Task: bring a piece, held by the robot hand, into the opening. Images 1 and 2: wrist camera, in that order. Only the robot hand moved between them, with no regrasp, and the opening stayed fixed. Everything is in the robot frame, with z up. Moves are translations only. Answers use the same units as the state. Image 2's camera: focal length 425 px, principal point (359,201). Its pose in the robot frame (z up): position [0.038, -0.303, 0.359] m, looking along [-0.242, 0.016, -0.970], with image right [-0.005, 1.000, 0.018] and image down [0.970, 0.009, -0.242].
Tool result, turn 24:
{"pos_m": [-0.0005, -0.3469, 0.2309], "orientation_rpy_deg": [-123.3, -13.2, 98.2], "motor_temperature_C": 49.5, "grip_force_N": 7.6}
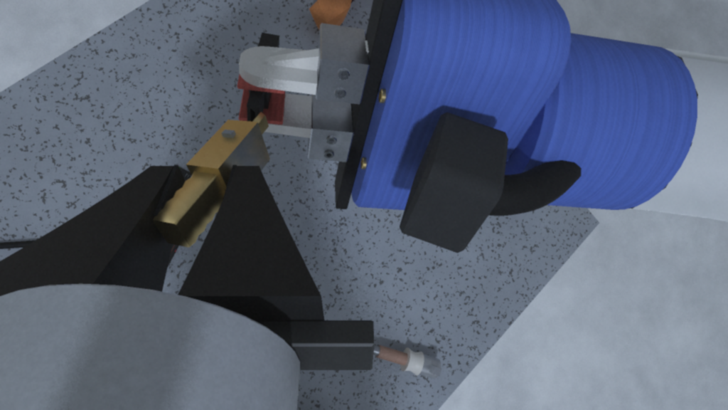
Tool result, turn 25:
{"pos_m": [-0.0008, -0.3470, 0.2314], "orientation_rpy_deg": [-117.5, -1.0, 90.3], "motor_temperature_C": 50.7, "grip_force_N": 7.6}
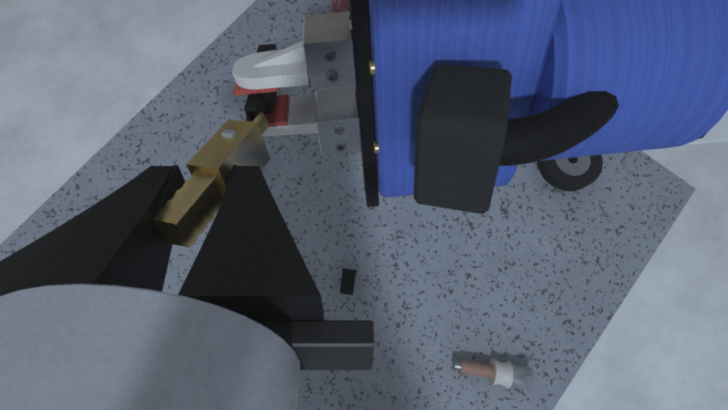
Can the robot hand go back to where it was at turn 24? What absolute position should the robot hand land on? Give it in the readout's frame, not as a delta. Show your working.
Now at [-0.0008, -0.3470, 0.2314]
Move by [0.0003, 0.0001, -0.0005]
x: -0.0008 + 0.0003 = -0.0005
y: -0.3470 + 0.0001 = -0.3469
z: 0.2314 - 0.0005 = 0.2309
Answer: [-0.0005, -0.3469, 0.2309]
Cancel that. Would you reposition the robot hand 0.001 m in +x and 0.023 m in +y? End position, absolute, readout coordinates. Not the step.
[0.0002, -0.3240, 0.2314]
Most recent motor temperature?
50.7 C
